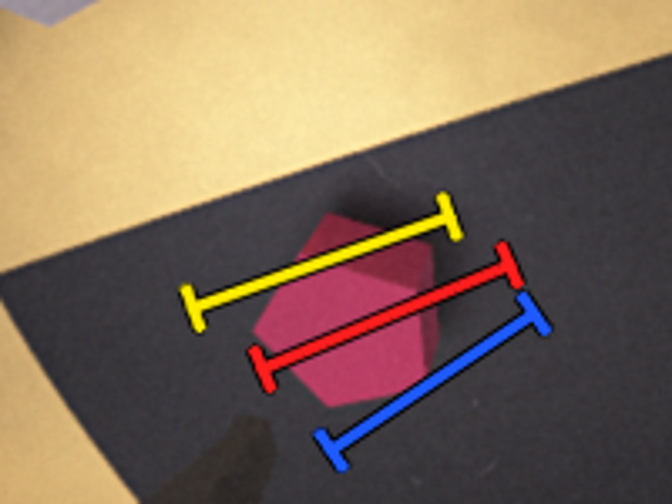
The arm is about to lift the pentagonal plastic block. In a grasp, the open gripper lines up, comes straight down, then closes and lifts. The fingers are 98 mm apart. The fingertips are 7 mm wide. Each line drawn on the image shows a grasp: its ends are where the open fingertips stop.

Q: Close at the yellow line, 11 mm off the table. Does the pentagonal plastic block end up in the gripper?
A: No.
